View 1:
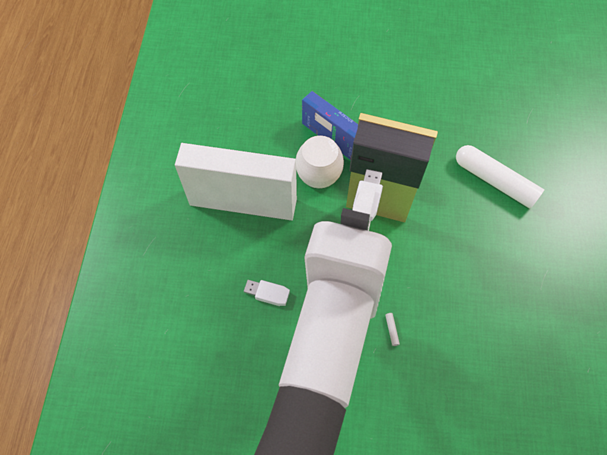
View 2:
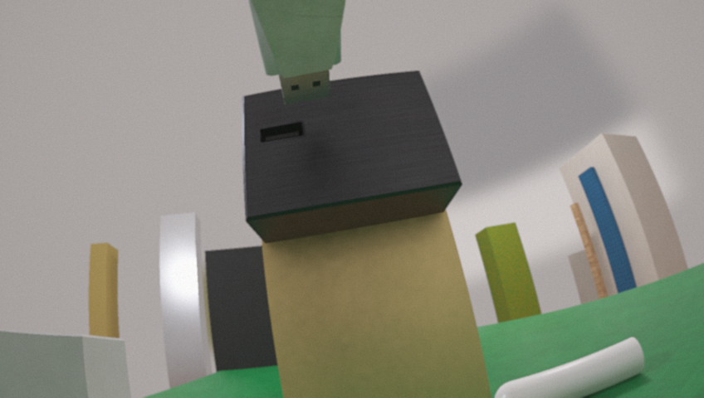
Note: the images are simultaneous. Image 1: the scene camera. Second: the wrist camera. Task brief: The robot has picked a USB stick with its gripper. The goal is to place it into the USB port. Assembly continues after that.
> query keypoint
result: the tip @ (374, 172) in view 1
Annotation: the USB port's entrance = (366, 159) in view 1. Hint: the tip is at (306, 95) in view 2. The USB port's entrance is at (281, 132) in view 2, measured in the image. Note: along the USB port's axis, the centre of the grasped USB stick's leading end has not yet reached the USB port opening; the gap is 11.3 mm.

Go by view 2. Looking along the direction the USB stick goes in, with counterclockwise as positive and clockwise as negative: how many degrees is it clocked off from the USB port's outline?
3°

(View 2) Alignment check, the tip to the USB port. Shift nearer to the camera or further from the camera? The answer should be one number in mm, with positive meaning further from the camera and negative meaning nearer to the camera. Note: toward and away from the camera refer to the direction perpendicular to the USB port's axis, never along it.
-1

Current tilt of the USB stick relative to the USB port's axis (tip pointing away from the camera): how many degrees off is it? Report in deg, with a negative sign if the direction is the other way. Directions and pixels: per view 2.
-3

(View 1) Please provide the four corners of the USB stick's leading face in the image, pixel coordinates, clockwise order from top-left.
(366, 169), (382, 172), (381, 175), (366, 172)

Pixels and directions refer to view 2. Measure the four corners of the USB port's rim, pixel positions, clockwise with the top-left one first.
(259, 129), (301, 121), (303, 135), (260, 143)

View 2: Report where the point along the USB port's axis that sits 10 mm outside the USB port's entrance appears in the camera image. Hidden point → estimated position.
(274, 110)

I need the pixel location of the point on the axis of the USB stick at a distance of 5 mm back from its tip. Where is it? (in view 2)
(304, 81)

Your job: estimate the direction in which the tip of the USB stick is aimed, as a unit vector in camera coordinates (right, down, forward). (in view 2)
[-0.01, 0.44, 0.90]

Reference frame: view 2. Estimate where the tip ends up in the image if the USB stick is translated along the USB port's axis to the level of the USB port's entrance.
(311, 120)

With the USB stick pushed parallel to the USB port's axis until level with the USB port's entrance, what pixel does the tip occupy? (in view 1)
(377, 160)

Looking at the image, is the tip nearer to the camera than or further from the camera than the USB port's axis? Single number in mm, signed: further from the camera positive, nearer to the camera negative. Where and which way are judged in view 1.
-3

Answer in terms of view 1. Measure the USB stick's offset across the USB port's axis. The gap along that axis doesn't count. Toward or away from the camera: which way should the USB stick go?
Away from the camera
